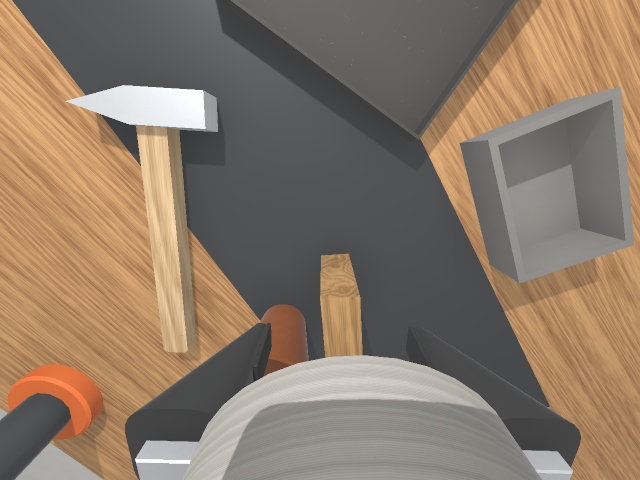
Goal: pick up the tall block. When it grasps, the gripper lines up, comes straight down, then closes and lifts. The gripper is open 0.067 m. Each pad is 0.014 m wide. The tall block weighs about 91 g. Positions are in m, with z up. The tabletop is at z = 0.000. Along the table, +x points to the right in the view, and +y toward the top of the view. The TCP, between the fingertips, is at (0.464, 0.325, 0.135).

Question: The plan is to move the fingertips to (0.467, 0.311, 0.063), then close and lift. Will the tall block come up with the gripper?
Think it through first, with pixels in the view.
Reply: Open fingertips: (293, 291) and (381, 293)
Their height above the table: 0.063 m
Way in: clear.
The fingers overlap it by 0.024 m from their tips.
Width at the pads: 0.028 m
Once gripped, the pads press on it head-on.
Weight: about 91 g
Center of mass: (339, 307), 0.024 m horizontally from the middle of where it's gripped
The pads can hold that.
Answer: Yes.

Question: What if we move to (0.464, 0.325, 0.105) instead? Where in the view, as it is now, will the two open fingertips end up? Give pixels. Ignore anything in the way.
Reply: (280, 303) and (391, 305)

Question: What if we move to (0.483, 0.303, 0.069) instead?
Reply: (313, 305) and (403, 307)

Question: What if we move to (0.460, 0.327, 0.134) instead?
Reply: (263, 328) and (398, 331)
